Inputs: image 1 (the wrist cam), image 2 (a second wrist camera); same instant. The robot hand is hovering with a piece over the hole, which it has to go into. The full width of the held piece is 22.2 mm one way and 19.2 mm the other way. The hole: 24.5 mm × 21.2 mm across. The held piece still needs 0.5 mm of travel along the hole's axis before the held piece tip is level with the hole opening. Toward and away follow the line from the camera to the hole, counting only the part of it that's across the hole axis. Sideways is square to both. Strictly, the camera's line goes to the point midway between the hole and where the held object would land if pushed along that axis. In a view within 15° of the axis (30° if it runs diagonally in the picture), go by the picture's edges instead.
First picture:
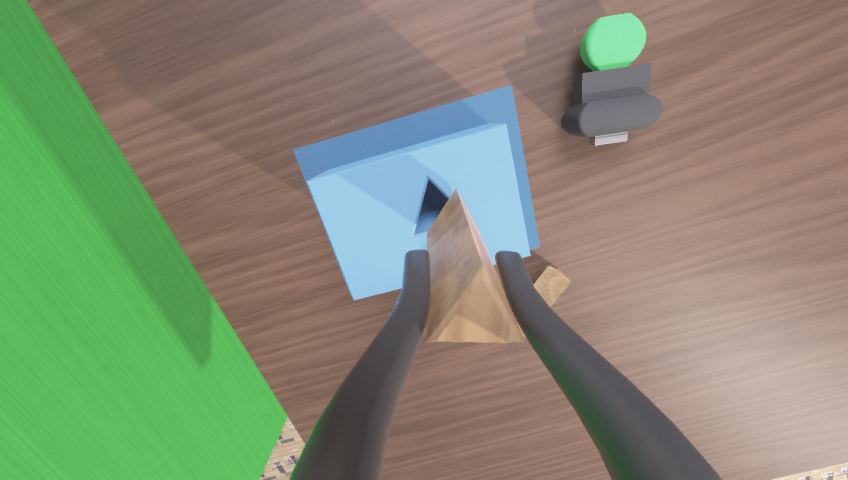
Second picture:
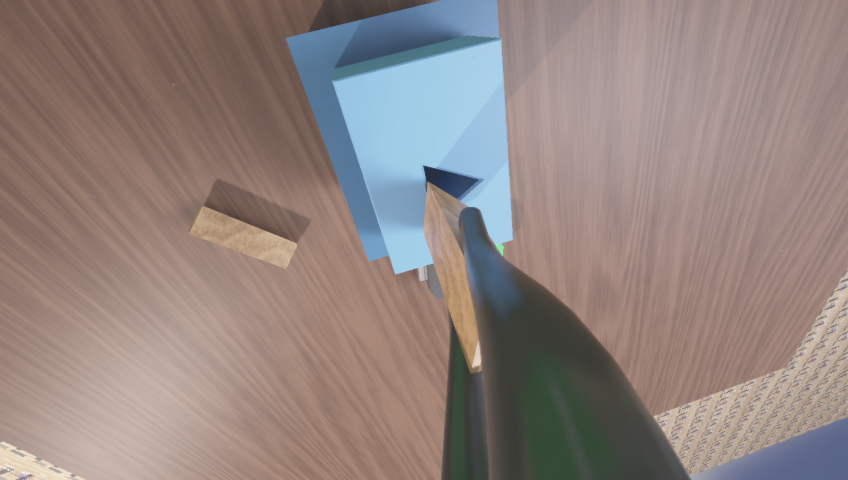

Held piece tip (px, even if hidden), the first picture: [454, 217]
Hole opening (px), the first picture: [437, 212]
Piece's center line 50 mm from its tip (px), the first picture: [467, 273]
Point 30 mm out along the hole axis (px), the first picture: [441, 236]
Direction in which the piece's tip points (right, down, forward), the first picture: [0.01, -0.37, 0.93]
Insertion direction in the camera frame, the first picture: [-0.01, -0.34, 0.94]
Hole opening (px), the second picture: [446, 189]
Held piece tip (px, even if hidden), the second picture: [440, 206]
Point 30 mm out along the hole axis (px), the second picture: [470, 226]
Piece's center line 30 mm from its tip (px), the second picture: [459, 245]
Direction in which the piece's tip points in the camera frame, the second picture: [-0.17, -0.52, 0.84]
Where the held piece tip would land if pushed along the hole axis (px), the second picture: [439, 205]
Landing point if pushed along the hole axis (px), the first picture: [454, 217]

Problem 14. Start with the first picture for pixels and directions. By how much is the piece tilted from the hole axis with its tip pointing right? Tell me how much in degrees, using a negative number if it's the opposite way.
+1

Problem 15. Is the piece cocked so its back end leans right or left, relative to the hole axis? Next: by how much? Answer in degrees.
Left, 1°

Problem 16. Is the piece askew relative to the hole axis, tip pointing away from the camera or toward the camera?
Toward

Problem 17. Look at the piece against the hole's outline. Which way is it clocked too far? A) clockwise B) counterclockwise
A

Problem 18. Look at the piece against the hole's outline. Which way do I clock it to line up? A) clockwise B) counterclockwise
B

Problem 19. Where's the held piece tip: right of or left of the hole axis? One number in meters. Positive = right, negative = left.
+0.0063

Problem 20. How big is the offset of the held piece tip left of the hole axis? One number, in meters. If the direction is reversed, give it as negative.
-0.0063

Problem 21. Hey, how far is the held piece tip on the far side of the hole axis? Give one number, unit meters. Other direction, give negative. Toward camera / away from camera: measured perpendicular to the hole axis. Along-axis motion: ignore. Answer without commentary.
+0.0037

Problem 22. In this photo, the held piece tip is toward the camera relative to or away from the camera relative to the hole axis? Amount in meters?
Away, 0.0037 m
